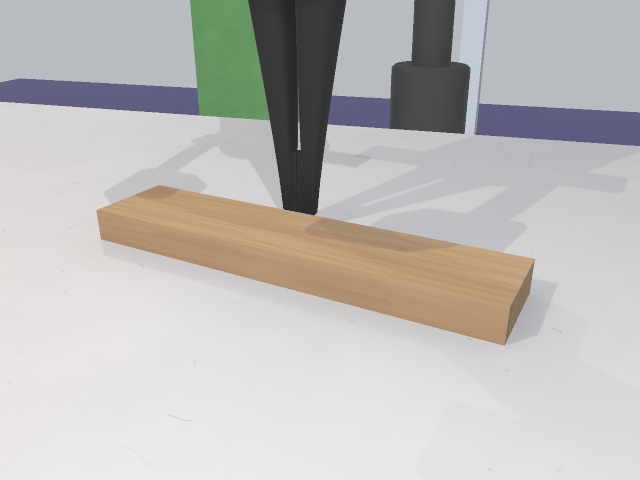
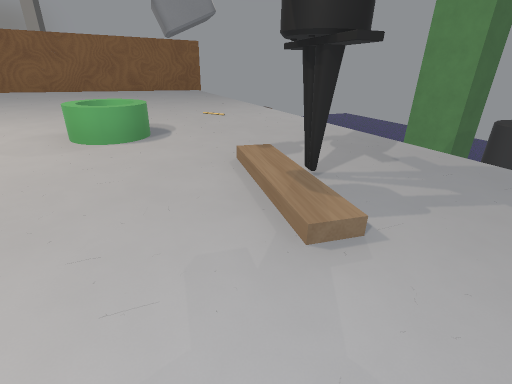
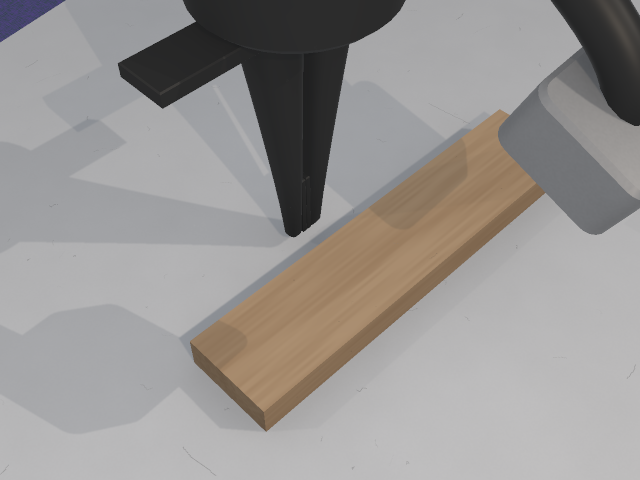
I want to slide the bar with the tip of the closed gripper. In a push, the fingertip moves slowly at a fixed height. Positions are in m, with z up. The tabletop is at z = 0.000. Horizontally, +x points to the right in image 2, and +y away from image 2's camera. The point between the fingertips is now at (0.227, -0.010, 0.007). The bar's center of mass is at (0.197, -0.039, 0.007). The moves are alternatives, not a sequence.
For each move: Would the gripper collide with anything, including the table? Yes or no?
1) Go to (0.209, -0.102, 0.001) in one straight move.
Yes
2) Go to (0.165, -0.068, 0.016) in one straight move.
Yes
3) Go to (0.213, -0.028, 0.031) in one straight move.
No
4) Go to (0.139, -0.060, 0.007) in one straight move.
Yes
